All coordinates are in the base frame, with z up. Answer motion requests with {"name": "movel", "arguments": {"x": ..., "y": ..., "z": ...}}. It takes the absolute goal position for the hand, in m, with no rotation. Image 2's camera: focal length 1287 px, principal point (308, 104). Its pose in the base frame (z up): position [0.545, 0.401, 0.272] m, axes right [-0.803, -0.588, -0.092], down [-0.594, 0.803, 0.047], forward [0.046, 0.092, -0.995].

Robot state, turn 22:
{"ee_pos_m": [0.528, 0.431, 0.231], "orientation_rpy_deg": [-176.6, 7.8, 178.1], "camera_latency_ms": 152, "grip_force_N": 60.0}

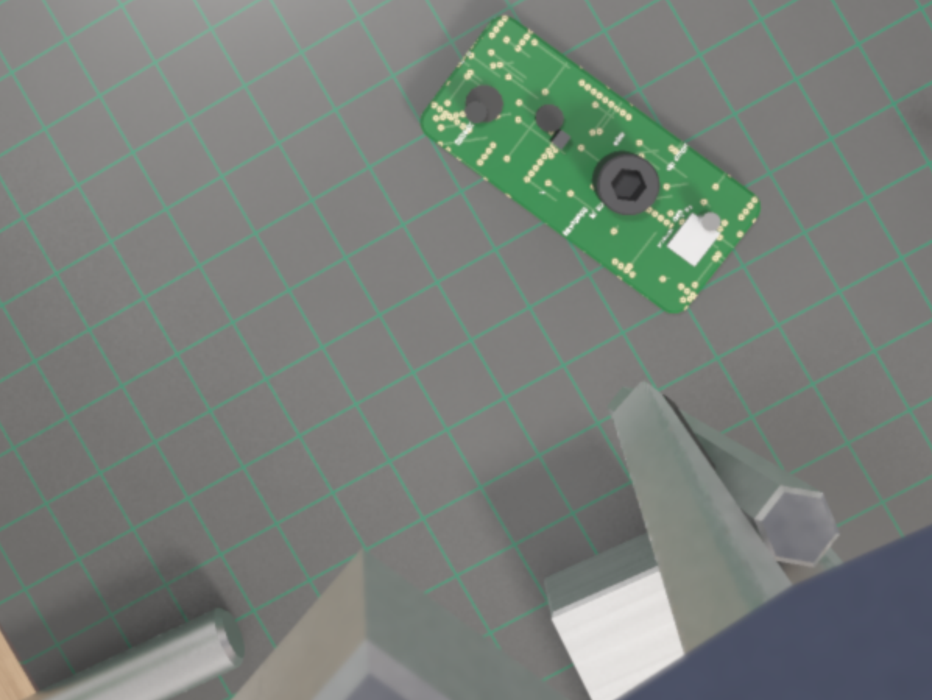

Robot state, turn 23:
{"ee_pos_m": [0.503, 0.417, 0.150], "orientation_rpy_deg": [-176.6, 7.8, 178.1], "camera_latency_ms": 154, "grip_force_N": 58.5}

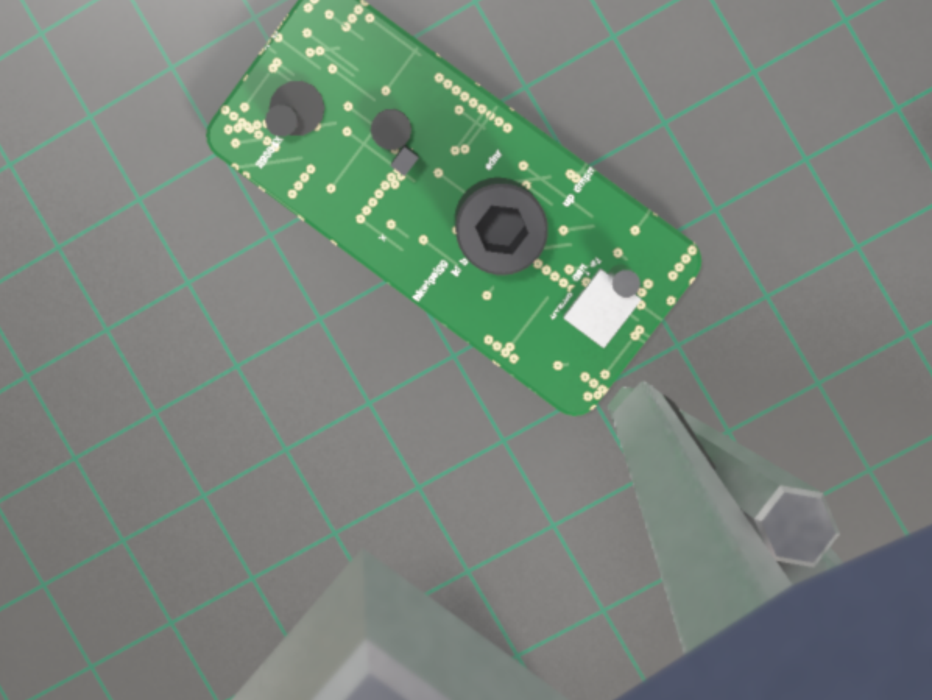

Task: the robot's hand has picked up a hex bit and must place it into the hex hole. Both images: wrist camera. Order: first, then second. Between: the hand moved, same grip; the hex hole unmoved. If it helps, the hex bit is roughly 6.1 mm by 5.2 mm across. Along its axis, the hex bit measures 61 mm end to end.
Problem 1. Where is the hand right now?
[0.503, 0.417, 0.150]

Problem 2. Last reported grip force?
58.5 N

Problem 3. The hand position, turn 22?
[0.528, 0.431, 0.231]
